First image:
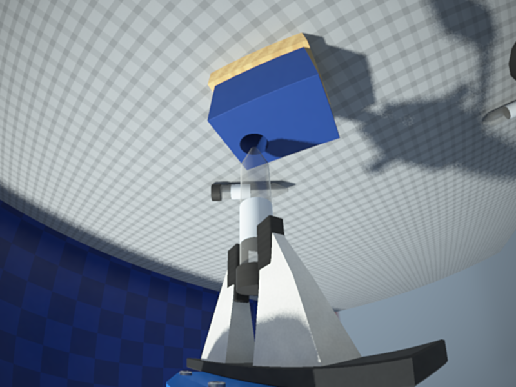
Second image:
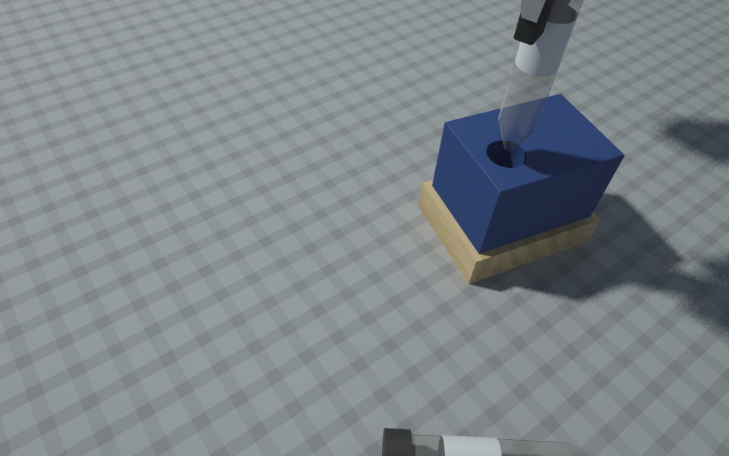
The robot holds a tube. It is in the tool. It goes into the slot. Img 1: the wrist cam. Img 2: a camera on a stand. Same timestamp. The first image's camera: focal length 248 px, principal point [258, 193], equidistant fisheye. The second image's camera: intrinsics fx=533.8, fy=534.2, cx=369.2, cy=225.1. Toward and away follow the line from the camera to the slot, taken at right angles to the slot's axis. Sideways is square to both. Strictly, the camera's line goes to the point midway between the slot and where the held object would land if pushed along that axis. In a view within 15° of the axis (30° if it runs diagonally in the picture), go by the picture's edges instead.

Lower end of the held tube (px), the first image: [254, 149]
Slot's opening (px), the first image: [254, 144]
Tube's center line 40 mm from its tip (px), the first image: [256, 204]
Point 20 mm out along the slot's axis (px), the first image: [254, 168]
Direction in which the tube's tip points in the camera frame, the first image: [-0.03, -0.80, 0.60]
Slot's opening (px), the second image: [506, 153]
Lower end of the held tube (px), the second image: [508, 147]
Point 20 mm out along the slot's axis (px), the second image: [518, 117]
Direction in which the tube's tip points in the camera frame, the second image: [-0.05, 0.64, 0.76]
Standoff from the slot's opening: 4 mm
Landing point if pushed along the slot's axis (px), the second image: [506, 154]
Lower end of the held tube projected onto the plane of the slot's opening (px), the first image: [254, 145]
